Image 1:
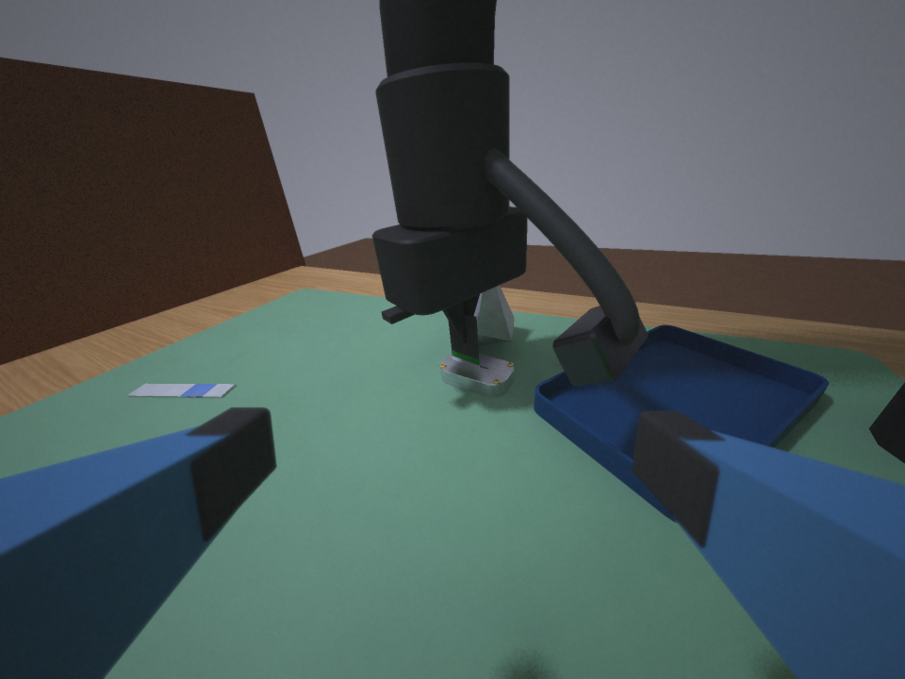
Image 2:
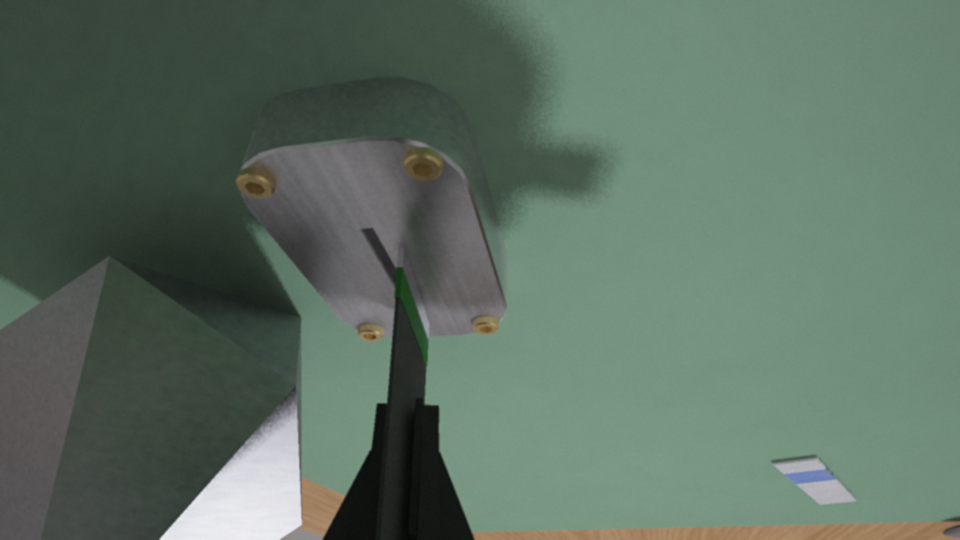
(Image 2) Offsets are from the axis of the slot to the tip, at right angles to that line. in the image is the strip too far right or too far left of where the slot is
too far right

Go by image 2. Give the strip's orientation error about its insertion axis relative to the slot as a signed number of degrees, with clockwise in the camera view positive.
6°

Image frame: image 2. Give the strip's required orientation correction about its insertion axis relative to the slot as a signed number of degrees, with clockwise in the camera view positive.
-6°

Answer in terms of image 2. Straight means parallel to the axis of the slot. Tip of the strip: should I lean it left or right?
Right.

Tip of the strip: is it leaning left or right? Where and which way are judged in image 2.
Left.

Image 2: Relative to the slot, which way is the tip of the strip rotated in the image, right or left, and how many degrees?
Left, 2 degrees

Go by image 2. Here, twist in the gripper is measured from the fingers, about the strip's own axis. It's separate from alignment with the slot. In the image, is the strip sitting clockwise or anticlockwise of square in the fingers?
anticlockwise

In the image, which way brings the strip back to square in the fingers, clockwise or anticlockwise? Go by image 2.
clockwise

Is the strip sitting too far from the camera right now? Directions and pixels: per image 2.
Yes

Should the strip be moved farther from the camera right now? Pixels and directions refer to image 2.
No
